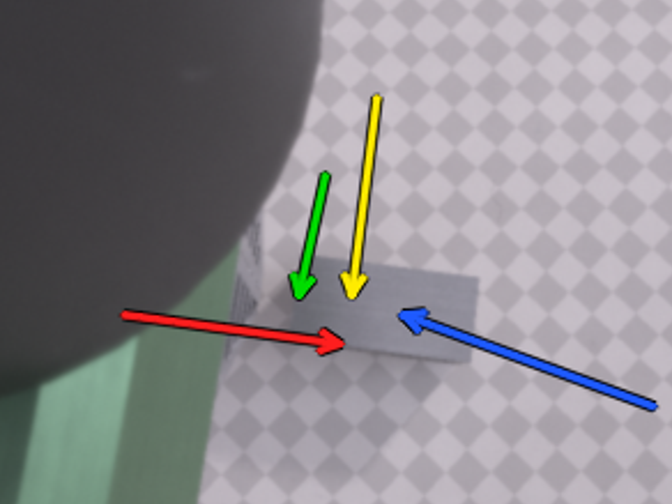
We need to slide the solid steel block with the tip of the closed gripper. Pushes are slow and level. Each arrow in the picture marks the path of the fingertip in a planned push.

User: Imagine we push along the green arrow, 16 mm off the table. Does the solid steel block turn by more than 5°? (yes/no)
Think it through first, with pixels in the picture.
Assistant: The push goes from (325, 175) to (299, 295).
In the picture, it goes mostly down.
The center of mass is at (381, 311).
The push's line passes left of the center of mass.
Pushing down, left of the center of mass, turns it counterclockwise.
Answer: yes
